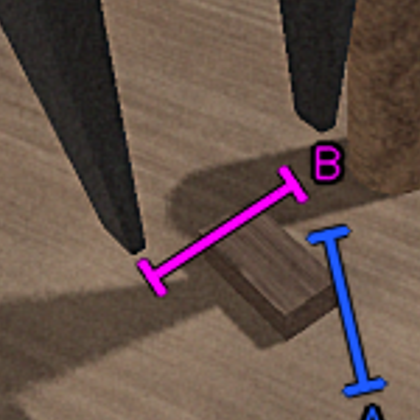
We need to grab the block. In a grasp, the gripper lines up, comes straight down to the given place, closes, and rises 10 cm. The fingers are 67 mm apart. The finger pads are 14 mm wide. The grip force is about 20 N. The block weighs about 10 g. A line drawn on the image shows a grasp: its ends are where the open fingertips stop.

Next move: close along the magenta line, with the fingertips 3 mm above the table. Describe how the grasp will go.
It's held firmly, and lifts cleanly.
